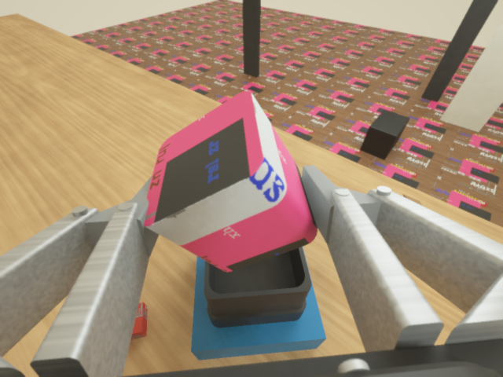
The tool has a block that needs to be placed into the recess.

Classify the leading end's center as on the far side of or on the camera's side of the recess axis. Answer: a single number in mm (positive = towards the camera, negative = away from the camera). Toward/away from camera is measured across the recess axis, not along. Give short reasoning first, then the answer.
Leading end at (260, 212), recess at (253, 246)
Gap along the axis ≈ 28.7 mm
Pushed straight in, it lands at (258, 242)
Its miss has a component of 3.8 px away from the camera
Scale that way ≈ 1.52 px/mm
Offset = 3.8 / 1.52 = 2.5 mm
Answer: -2.5
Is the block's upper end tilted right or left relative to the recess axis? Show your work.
Leading end at (260, 212)
30 mm back along its center line: (225, 178)
If it were straight, that would be at (262, 168)
The difference has a component of 36.5 px left
At about 2.39 px/mm, that's 36.5 / 2.39 = 15.3 mm
Its upper end leans asin(15.3 / 30) = 31° that way, so its leading end points right
Answer: Left
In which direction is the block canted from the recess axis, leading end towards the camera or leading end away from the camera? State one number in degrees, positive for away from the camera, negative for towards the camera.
+5
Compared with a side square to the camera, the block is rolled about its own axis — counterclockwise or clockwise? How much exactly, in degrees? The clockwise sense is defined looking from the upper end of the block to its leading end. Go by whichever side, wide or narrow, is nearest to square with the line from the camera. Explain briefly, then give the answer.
Across its leading end, its midline runs from (219, 230) to (306, 193)
Square to the camera, that would run from (224, 248) to (295, 177)
So it's rolled about 29° clockwise
Answer: Clockwise, 29 deg
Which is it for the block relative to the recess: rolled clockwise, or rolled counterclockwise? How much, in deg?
0 deg
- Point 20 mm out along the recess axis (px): (254, 226)
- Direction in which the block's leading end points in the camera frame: [0.52, 0.55, 0.66]
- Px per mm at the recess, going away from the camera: 1.5
